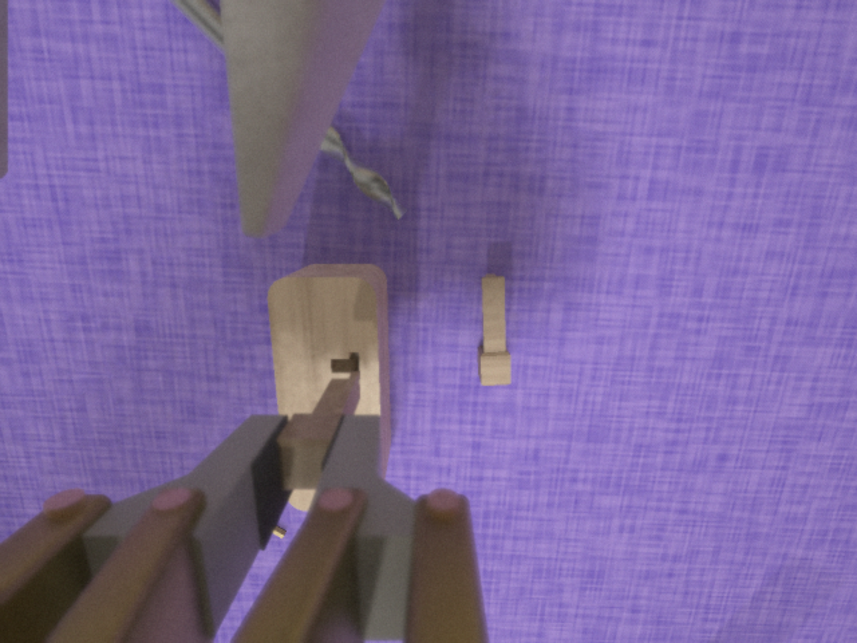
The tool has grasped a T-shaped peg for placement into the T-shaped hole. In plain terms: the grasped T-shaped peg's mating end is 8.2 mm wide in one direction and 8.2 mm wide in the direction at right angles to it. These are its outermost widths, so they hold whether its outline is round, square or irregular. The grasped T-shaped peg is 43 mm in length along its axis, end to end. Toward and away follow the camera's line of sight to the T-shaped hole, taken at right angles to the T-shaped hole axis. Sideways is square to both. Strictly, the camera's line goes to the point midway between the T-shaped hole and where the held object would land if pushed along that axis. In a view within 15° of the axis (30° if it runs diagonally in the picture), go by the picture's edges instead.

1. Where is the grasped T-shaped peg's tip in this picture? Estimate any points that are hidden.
[346, 384]
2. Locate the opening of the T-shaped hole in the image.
[345, 366]
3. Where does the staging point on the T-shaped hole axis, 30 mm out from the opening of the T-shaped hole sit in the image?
[323, 406]
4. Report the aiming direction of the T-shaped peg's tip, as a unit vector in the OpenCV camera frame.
[0.00, -0.25, 0.97]
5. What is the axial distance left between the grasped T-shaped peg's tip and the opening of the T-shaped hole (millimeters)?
13.5
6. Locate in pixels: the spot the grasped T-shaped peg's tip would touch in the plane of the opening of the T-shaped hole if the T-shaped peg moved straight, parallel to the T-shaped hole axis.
[353, 367]
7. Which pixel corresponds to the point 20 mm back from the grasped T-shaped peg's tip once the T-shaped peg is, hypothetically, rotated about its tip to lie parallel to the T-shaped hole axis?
[331, 415]
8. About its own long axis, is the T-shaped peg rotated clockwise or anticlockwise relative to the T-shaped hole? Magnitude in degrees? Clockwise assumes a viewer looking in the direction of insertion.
0.0 degrees
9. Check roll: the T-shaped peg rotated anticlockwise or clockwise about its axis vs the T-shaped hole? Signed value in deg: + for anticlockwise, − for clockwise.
0.0
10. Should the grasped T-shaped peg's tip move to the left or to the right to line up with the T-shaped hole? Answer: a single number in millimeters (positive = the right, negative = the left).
-2.8
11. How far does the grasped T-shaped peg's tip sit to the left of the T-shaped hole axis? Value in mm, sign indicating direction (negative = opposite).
-2.8
